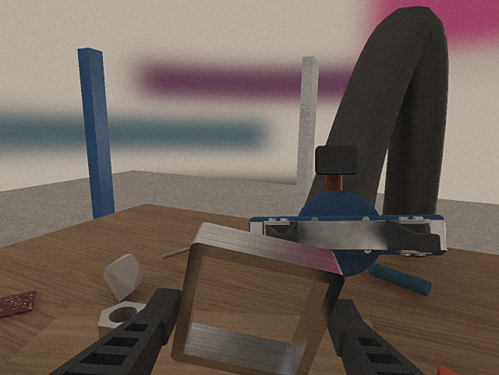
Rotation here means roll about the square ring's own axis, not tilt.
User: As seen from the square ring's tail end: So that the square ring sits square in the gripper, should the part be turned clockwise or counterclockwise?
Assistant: counterclockwise

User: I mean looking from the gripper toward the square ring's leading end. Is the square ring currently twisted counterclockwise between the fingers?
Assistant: no
